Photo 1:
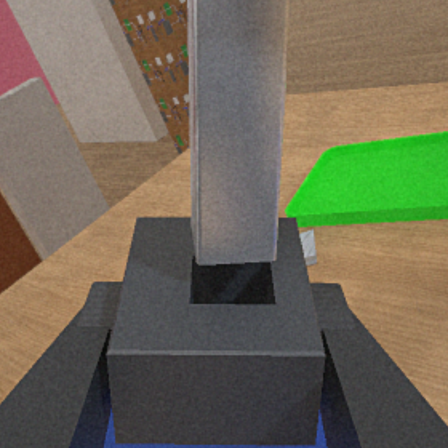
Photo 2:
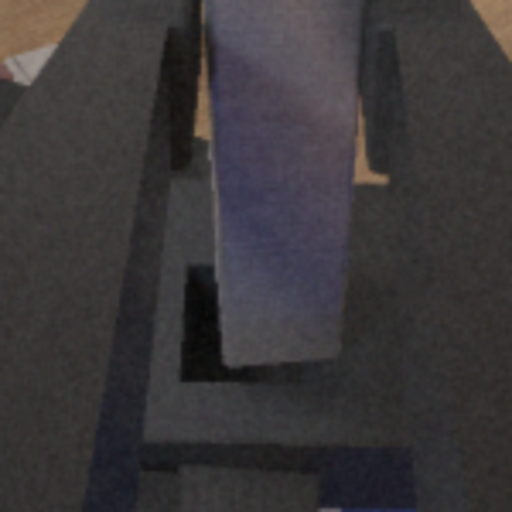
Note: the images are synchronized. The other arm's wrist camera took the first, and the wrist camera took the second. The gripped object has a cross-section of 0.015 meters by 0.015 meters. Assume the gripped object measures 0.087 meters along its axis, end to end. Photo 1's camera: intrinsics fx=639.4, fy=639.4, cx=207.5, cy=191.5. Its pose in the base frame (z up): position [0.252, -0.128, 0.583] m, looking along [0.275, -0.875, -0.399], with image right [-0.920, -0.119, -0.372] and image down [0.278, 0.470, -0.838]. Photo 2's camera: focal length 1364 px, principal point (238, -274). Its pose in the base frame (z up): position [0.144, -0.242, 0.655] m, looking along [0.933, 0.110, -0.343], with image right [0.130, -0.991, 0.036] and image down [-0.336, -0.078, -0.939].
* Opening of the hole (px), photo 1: (231, 278)
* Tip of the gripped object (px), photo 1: (232, 241)
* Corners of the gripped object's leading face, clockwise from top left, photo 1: (190, 223), (263, 219), (277, 260), (196, 265)
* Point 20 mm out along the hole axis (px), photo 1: (233, 187)
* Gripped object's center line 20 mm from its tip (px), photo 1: (233, 147)
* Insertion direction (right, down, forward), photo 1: [0.00, 0.88, 0.47]
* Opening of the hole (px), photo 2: (241, 322)
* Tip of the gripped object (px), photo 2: (277, 304)
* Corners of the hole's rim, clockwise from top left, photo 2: (186, 264), (300, 267), (301, 384), (179, 381)
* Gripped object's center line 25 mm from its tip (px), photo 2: (277, 206)
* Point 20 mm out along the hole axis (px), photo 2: (239, 248)
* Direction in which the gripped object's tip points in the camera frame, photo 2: [0.02, 0.75, 0.67]
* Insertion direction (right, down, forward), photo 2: [0.02, 0.75, 0.67]
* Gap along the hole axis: 0.006 m
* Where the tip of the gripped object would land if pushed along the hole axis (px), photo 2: (276, 323)
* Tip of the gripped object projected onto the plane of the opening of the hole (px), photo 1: (231, 264)
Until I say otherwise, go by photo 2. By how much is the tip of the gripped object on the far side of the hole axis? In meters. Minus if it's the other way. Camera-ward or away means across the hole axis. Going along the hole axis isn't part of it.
0.000
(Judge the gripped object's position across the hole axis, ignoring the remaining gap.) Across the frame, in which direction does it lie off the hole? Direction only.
right
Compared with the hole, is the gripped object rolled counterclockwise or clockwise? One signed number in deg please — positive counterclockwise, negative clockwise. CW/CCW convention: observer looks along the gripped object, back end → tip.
6
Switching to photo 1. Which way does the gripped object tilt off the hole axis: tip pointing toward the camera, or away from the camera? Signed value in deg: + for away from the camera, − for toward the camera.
0
